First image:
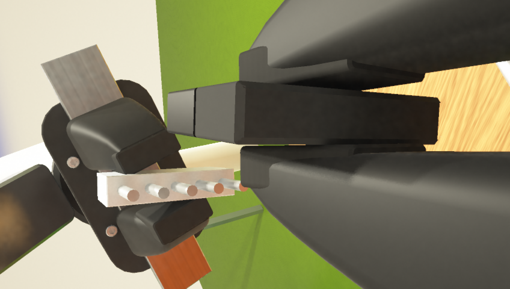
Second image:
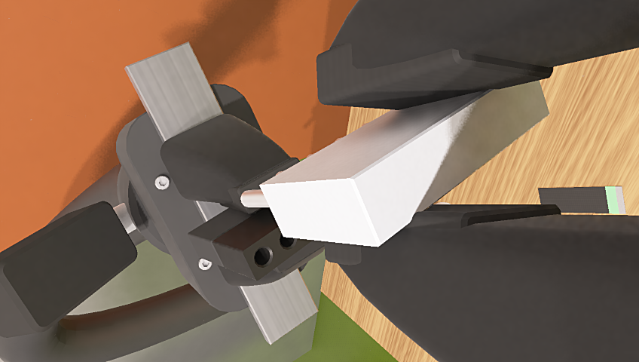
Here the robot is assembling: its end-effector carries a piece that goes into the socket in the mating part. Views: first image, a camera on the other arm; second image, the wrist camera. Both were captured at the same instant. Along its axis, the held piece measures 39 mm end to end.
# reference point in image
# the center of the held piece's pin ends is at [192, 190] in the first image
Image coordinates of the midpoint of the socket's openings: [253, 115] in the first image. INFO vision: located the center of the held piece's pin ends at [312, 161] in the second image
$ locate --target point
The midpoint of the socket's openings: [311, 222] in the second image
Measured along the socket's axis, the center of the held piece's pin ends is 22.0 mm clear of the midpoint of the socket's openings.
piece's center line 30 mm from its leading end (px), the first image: [163, 183]
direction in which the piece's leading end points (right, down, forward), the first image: [0.47, -0.02, -0.88]
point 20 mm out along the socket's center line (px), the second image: [363, 232]
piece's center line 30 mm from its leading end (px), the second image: [420, 147]
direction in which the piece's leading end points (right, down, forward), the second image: [-0.56, 0.04, 0.83]
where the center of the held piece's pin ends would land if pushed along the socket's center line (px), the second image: [258, 161]
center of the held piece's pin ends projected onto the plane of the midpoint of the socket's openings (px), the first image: [223, 207]
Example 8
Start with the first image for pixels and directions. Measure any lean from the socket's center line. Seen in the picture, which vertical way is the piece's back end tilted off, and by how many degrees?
Down, 5°
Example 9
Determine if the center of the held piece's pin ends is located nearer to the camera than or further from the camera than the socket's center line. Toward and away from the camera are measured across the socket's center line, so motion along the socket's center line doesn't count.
nearer
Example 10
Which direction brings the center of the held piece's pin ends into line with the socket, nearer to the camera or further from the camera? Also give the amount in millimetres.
further, 1.5 mm
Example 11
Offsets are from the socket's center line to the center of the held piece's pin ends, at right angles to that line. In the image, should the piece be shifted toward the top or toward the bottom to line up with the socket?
Toward the top
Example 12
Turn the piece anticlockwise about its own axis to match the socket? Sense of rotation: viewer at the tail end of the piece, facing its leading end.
yes
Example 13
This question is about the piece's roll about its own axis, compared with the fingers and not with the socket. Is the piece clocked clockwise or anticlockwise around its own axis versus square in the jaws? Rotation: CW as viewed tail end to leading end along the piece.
anticlockwise
